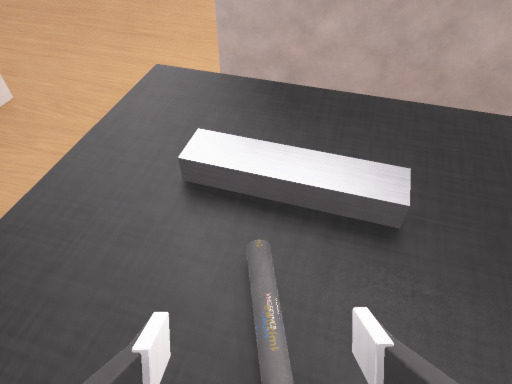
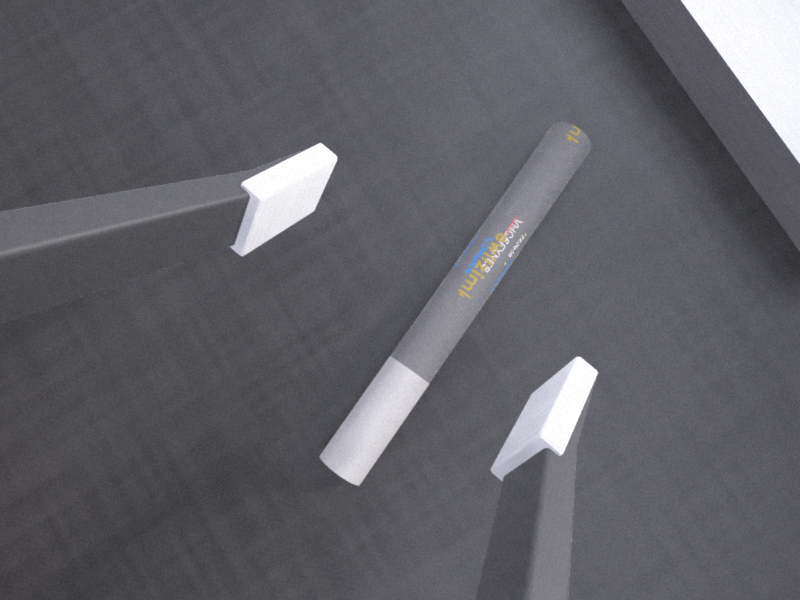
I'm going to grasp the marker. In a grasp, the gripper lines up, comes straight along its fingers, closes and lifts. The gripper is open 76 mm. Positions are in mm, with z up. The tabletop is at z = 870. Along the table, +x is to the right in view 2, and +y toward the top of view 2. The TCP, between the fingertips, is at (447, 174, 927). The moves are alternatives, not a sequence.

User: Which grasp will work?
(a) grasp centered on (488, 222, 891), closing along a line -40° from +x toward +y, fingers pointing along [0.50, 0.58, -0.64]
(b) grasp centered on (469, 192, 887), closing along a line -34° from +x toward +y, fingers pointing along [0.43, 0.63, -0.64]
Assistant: (b)

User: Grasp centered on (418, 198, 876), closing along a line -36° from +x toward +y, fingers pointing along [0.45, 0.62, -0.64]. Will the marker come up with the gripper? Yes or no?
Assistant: No

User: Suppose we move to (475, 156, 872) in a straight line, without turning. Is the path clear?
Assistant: No.
